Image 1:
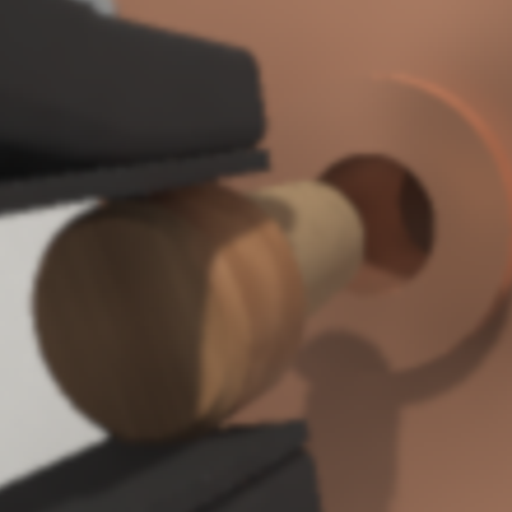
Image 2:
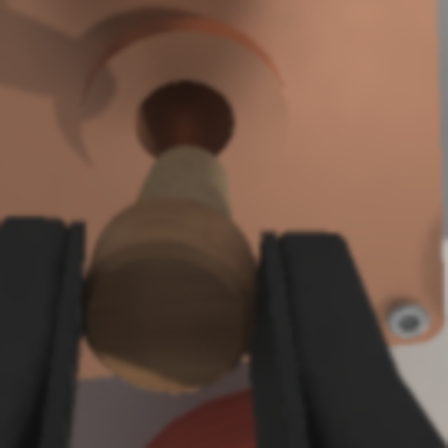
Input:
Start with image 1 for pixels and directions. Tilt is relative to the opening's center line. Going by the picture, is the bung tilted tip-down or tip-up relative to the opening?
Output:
tip-up

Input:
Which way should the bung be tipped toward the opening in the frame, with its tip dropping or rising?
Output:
dropping

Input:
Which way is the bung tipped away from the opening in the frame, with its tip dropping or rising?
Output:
rising

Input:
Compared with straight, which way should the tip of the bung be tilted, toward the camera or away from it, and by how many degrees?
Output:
Away from the camera, 5.3°

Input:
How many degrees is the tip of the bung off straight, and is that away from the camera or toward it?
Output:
5.3°, toward the camera
